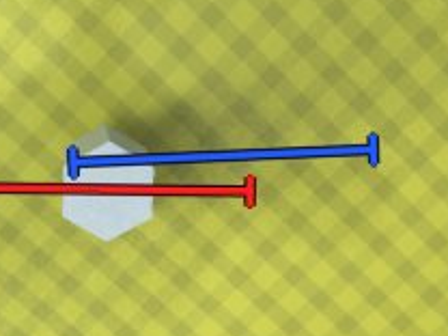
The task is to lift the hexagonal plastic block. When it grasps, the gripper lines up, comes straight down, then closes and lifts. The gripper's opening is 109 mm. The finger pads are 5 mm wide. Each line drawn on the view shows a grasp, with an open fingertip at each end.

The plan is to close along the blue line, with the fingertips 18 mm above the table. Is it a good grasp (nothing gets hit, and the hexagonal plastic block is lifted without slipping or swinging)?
No
